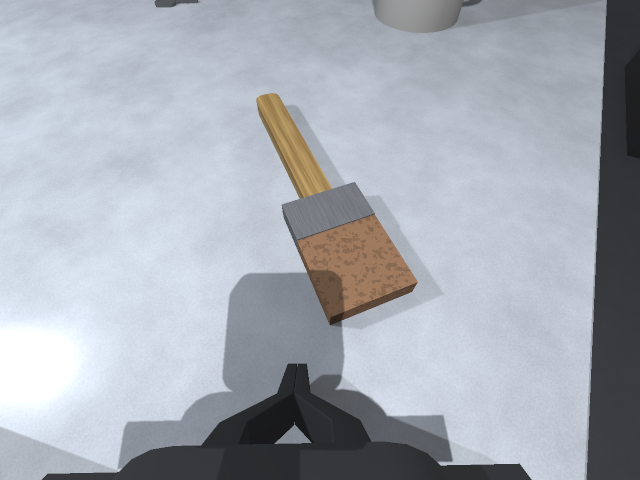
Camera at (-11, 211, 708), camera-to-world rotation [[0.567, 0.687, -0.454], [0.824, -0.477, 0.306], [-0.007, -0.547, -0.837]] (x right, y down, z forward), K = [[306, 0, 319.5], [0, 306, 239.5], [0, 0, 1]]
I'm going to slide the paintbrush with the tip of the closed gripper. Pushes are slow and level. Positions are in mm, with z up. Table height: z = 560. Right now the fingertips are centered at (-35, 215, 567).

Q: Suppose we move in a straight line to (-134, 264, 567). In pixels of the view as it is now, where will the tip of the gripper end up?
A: (278, 187)

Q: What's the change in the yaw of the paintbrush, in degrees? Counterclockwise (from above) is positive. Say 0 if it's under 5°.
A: 0

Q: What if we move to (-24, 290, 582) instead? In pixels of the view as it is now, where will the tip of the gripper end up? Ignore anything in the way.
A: (451, 289)

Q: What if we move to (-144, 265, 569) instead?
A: (271, 174)
